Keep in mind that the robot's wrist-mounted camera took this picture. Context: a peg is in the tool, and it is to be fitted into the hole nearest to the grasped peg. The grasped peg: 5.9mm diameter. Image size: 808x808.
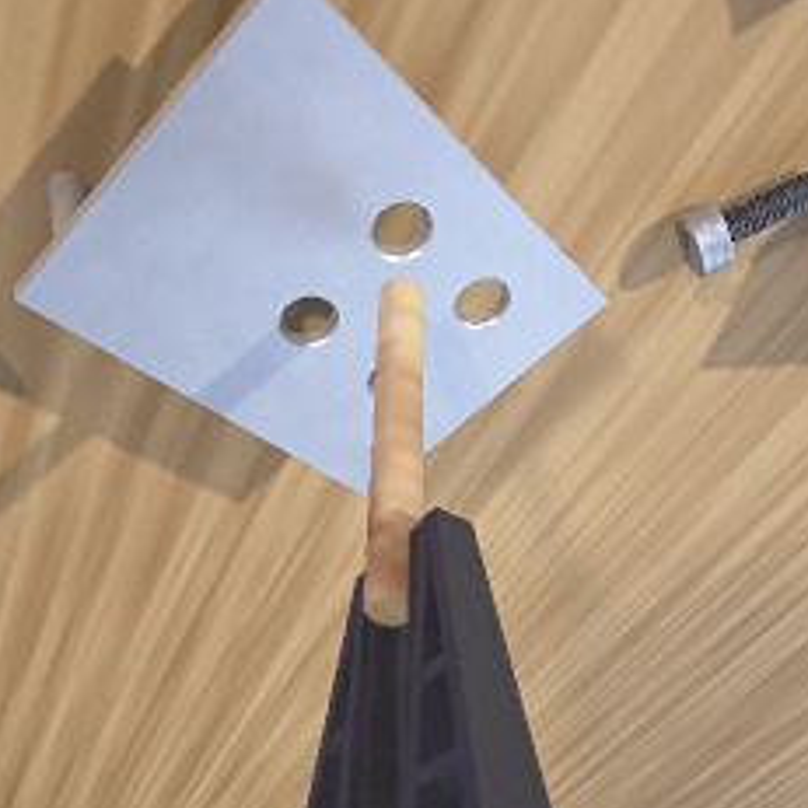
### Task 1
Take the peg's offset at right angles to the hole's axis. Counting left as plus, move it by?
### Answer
-3.1 mm
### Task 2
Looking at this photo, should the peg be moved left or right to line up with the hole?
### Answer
It should be moved right.
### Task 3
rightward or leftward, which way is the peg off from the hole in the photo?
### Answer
leftward
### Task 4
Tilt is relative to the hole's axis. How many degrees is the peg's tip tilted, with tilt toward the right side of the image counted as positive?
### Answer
15°
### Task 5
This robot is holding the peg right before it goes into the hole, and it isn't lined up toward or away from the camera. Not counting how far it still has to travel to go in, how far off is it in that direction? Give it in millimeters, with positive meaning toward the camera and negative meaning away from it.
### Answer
-1.3 mm
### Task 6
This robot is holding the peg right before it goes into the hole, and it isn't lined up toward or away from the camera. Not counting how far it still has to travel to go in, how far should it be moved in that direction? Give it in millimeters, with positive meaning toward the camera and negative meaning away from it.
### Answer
+1.3 mm
